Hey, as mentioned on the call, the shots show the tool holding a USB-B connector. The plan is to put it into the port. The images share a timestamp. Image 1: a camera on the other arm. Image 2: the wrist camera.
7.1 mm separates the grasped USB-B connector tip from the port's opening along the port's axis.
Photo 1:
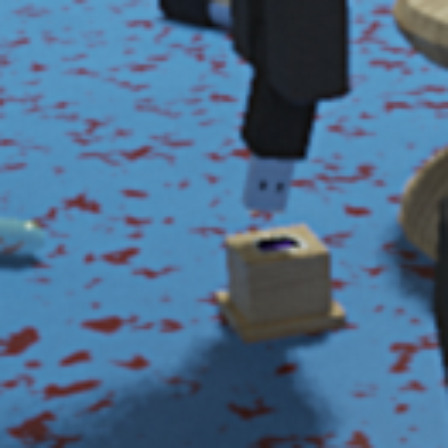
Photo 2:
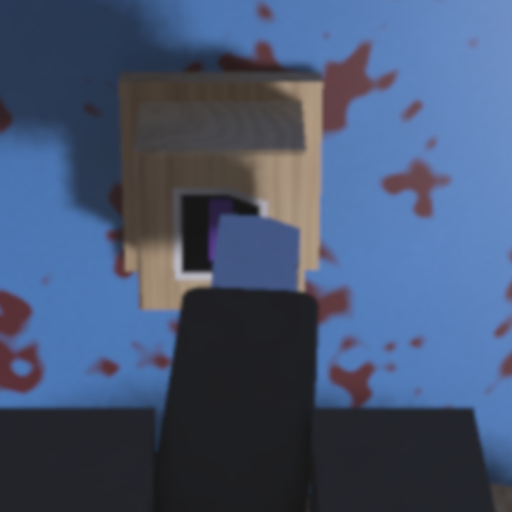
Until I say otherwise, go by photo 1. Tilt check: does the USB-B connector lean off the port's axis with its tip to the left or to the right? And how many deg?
Left, 14 degrees
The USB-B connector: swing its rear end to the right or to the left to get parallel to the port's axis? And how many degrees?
Left, 14 degrees
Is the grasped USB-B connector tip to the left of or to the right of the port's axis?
Left
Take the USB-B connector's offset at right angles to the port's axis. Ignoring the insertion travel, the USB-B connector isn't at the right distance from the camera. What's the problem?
It's too far from the camera.
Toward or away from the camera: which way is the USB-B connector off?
Away from the camera
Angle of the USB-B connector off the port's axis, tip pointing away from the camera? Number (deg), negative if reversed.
1
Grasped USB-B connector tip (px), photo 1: [260, 205]
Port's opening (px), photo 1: [276, 243]
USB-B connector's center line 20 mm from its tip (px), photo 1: [280, 112]
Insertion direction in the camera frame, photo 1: [0.06, 0.95, 0.31]
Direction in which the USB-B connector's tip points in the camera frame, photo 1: [-0.18, 0.93, 0.33]
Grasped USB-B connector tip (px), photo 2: [260, 248]
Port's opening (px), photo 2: [220, 233]
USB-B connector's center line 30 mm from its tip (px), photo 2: [233, 483]
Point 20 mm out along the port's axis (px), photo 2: [219, 333]
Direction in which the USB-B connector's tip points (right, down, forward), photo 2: [0.08, -0.67, 0.74]
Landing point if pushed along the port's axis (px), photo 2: [259, 216]
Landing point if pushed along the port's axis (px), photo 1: [262, 238]
